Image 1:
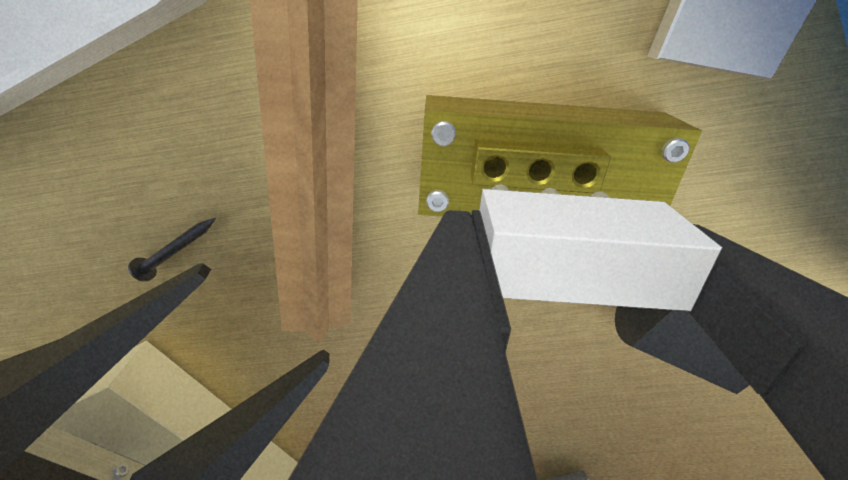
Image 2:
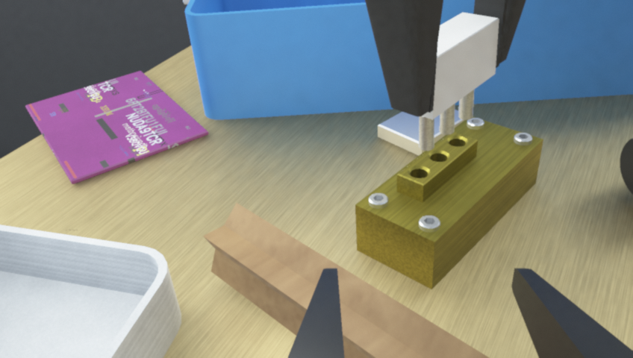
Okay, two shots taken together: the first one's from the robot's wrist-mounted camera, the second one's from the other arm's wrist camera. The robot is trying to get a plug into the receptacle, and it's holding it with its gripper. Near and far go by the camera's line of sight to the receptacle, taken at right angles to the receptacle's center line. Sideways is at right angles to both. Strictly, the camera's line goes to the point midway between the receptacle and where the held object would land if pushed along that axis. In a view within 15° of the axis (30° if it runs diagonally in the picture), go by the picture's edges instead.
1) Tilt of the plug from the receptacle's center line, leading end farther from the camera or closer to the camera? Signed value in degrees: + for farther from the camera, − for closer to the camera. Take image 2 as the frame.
-1
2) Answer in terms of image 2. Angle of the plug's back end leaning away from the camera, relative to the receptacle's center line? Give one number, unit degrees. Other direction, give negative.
1
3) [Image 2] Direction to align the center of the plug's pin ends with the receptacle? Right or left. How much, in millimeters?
left, 2.1 mm
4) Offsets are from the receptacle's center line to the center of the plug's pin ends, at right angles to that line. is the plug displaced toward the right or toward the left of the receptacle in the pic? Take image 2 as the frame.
toward the right
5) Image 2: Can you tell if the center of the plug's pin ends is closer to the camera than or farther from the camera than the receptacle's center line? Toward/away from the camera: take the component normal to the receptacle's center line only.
closer
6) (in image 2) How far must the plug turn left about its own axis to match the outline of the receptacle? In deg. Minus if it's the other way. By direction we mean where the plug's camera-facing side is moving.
0
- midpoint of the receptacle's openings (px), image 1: [540, 171]
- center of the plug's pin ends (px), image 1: [548, 197]
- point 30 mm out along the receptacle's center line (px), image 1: [574, 227]
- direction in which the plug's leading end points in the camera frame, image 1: [0.03, -0.48, 0.88]
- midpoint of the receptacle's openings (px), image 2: [438, 156]
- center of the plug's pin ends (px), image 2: [446, 131]
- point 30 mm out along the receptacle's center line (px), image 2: [443, 76]
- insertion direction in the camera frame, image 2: [0.07, 0.82, 0.57]
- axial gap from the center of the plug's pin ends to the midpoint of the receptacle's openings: 10.6 mm
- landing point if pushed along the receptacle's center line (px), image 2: [445, 158]
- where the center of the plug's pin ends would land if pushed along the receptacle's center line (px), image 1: [539, 180]
